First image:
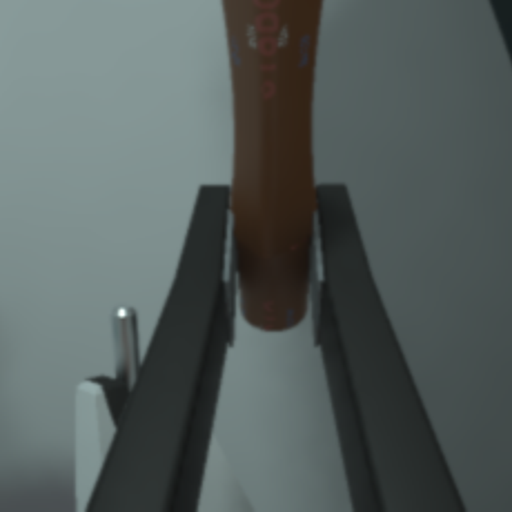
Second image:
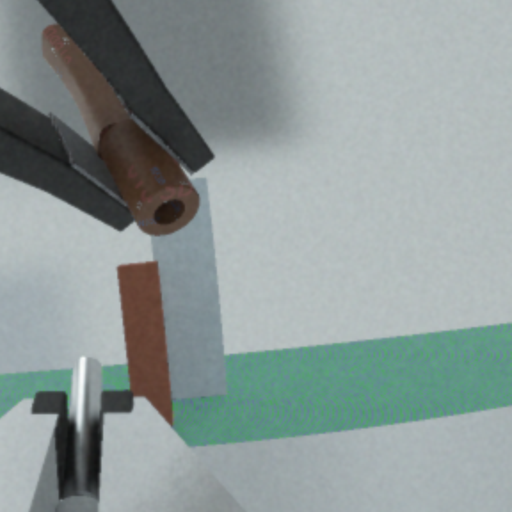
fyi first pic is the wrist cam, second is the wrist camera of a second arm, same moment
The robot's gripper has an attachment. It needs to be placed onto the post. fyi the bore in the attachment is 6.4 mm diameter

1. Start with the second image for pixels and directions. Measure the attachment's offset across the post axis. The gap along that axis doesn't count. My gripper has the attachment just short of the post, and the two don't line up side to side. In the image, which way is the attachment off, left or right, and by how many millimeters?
Right, 17.6 mm

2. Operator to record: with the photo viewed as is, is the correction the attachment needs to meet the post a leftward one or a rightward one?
Leftward

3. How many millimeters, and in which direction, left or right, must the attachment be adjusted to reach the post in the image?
17.6 mm, left

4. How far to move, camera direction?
29.8 mm away from the camera.

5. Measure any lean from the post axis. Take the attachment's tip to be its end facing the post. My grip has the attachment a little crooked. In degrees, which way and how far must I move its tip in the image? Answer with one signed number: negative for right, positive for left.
17°

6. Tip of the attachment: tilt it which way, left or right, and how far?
17° to the left

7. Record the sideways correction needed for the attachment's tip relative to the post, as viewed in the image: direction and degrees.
Left, 17°

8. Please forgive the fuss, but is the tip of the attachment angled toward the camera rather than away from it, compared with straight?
No

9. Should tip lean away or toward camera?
toward
